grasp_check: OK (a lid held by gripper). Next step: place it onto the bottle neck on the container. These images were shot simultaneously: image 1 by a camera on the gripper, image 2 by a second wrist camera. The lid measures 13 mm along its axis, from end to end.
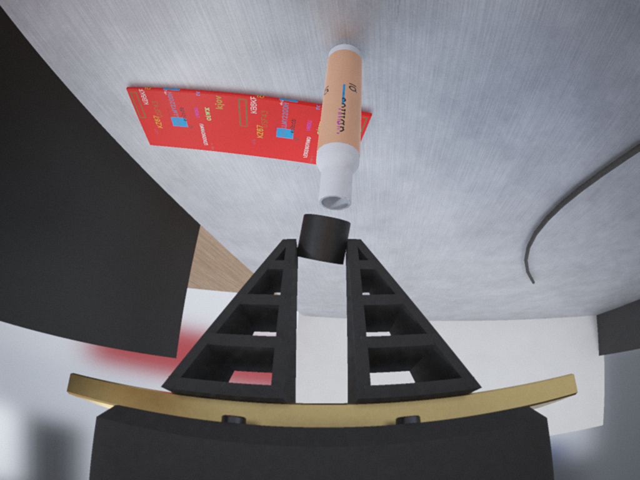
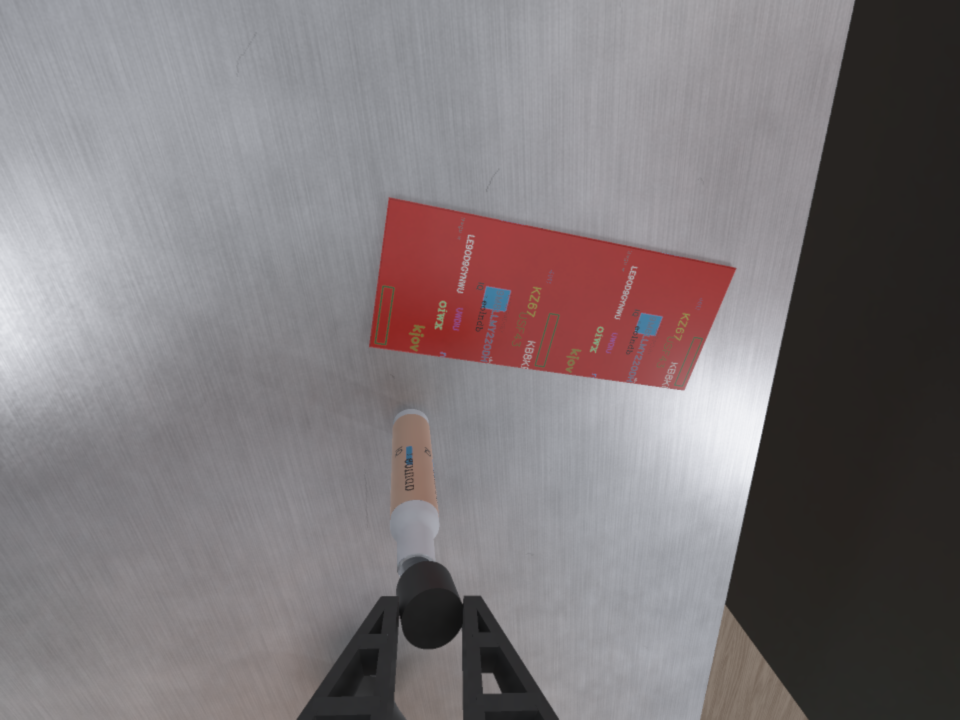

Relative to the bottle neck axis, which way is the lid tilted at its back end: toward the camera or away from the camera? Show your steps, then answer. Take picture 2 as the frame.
Leading end at (424, 587)
10 mm back along its center line: (431, 611)
If it were straight, that would be at (426, 624)
The difference has a component of 9.6 px toward the camera
At about 2.96 px/mm, that's 9.6 / 2.96 = 3.2 mm
Its back end leans asin(3.2 / 10) = 19° that way, so its leading end points away from the camera
Answer: Toward
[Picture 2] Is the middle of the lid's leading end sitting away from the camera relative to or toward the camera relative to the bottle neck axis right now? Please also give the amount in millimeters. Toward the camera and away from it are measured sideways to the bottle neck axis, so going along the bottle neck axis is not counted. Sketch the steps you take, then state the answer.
Picture 2: leading end at (424, 587), bottle neck at (416, 568)
Picture 1: leading end at (327, 218), bottle neck at (334, 203)
Let g be the gap along the axis, d the offset away from picture 2's camera, and s the offset to the right in picture 2
s ≈ 1.8 mm
In picture 2 it looks 4.7 mm out along the axis: 0.74 g + 0.67 d - 0.01 s = 4.7
In picture 1 it looks 4.8 mm out along the axis: 0.89 g - 0.46 d + 0.02 s = 4.8
Solving: g = 5.7 mm, d = 0.7 mm
Answer: Away, 0.7 mm
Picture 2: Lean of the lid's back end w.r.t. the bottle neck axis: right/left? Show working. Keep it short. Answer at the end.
Leading end at (424, 587)
10 mm back along its center line: (431, 611)
If it were straight, that would be at (426, 624)
The difference has a component of 5.2 px right
At about 4.32 px/mm, that's 5.2 / 4.32 = 1.2 mm
Its back end leans asin(1.2 / 10) = 7° that way, so its leading end points left
Answer: Right
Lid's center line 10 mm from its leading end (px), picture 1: (321, 251)
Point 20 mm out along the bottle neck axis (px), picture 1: (330, 264)
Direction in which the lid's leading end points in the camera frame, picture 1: [0.18, -0.98, 0.05]
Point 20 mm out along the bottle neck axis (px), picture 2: (419, 640)
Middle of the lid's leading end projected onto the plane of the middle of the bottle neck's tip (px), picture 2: (423, 569)
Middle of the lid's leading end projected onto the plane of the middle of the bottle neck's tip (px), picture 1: (328, 201)
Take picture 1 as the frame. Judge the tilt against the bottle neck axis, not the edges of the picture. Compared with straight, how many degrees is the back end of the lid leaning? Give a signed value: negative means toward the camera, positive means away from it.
+19°
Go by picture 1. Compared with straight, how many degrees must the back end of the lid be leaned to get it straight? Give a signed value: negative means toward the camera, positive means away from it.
-19°
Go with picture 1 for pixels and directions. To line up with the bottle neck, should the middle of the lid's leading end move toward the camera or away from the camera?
Away
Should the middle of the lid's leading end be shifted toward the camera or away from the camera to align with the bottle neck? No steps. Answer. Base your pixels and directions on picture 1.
Away
